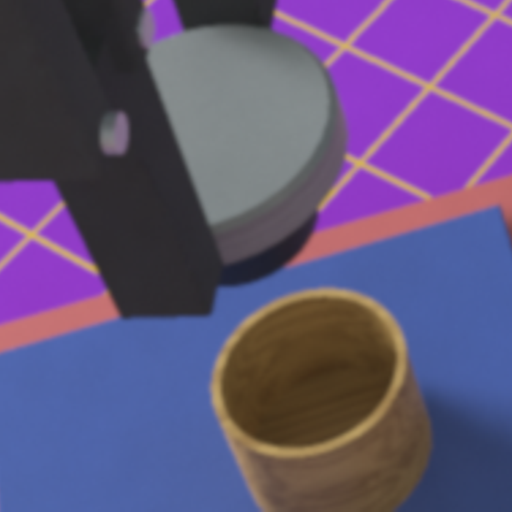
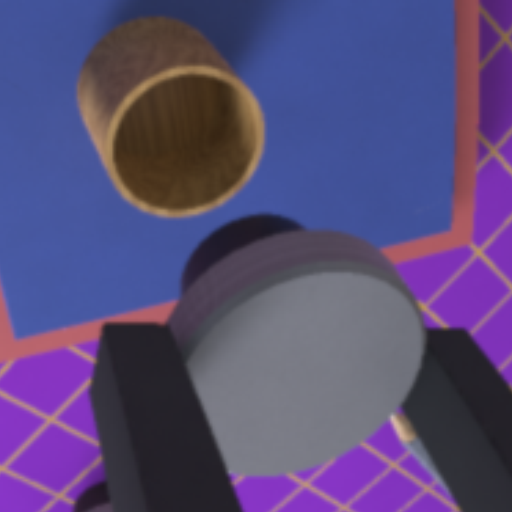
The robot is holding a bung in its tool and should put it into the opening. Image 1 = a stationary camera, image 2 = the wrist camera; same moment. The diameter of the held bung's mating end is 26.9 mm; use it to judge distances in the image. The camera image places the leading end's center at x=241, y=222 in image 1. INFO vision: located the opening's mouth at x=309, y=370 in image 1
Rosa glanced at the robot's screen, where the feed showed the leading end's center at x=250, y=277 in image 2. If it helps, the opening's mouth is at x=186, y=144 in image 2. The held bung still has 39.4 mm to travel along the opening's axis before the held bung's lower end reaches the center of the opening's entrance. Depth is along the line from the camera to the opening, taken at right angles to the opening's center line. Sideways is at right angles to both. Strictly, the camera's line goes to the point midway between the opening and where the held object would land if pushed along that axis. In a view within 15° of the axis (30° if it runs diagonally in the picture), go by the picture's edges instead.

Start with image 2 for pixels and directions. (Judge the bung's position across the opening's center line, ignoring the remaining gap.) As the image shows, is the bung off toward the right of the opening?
No

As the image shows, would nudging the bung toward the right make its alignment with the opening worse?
No

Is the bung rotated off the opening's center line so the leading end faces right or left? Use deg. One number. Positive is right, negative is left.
1

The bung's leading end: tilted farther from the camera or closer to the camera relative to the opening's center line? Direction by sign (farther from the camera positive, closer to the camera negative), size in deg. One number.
-1
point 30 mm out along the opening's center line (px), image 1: x=269, y=263
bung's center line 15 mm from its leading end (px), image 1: x=214, y=160
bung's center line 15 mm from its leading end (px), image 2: x=283, y=341
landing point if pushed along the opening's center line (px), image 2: x=180, y=154
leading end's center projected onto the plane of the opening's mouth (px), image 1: x=296, y=366
